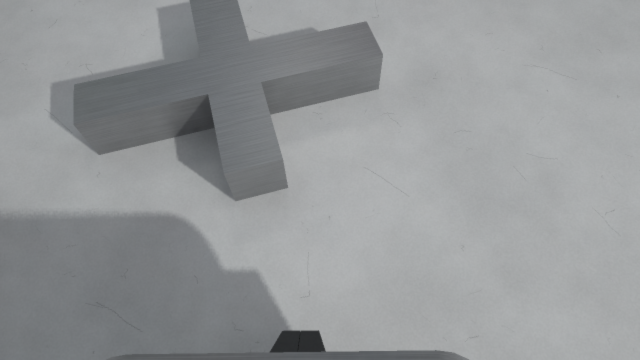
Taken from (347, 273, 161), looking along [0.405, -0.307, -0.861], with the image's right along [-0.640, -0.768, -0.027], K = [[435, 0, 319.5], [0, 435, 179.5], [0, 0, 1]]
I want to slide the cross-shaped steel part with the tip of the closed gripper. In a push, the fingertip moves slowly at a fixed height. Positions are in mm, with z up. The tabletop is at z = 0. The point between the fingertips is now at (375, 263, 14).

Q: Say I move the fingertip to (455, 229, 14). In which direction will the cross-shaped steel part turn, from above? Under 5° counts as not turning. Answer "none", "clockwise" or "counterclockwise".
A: none

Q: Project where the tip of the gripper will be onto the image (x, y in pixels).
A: (246, 132)

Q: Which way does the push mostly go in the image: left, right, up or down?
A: up

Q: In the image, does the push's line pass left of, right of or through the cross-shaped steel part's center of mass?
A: Through it
